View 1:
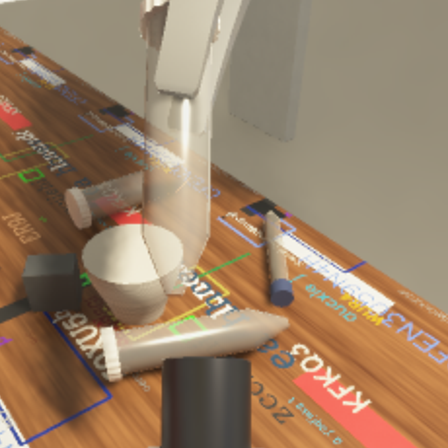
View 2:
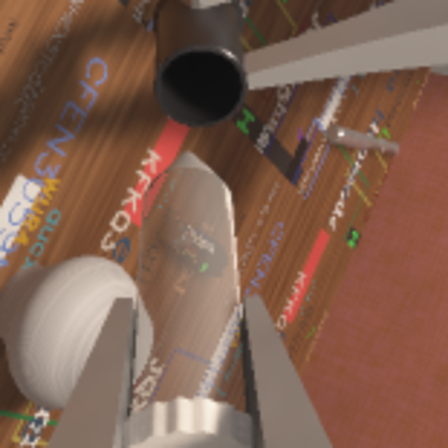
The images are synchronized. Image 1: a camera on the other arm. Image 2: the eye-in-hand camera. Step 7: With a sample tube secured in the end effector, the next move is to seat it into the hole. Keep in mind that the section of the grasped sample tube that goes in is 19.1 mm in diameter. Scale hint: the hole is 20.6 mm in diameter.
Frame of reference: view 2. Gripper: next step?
Shift the sample tube 3.7 mm right and 9.5 mm towards the camera. Then push it straight in.

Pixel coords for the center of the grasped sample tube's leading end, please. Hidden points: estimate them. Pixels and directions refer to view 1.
(174, 295)

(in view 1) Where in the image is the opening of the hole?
(206, 360)

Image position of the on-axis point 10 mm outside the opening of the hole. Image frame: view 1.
(207, 322)

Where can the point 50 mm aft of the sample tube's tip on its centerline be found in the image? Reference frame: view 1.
(177, 125)

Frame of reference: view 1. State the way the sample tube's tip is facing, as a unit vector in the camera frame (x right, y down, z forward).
[-0.02, 0.99, -0.13]

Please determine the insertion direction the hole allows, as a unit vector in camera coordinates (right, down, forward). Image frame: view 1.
[-0.02, 0.99, -0.13]

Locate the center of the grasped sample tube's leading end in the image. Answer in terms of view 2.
(187, 160)

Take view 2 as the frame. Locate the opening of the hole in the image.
(200, 88)

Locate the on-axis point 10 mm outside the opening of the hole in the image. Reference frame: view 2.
(201, 107)

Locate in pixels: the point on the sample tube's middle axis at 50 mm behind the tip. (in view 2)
(188, 311)

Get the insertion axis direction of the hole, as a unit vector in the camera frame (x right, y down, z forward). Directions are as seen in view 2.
[-0.01, -0.51, 0.86]

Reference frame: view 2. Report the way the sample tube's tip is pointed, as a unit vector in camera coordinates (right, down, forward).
[-0.01, -0.51, 0.86]

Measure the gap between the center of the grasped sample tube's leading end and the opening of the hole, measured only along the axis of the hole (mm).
18.1 mm

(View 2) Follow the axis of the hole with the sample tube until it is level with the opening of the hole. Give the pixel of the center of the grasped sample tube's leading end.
(186, 121)

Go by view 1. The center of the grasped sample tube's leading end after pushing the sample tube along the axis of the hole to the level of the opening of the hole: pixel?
(172, 361)
